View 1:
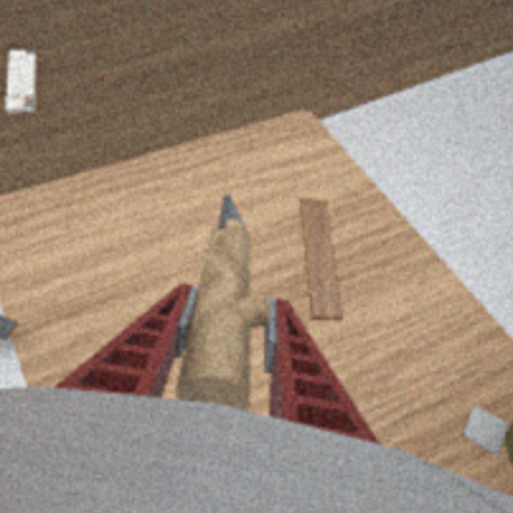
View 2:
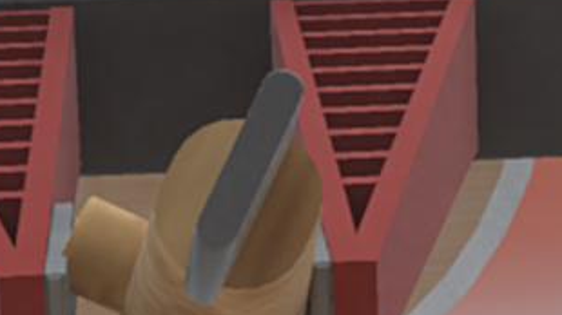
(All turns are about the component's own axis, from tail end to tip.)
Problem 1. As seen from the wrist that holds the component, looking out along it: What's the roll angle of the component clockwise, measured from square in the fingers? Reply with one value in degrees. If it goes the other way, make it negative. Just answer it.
-27
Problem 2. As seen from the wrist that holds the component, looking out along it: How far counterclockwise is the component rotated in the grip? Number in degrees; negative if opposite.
27
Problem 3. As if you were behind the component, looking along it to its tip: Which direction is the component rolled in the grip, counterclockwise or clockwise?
counterclockwise
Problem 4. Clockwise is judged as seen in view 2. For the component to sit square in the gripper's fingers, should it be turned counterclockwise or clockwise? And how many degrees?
27 degrees counterclockwise
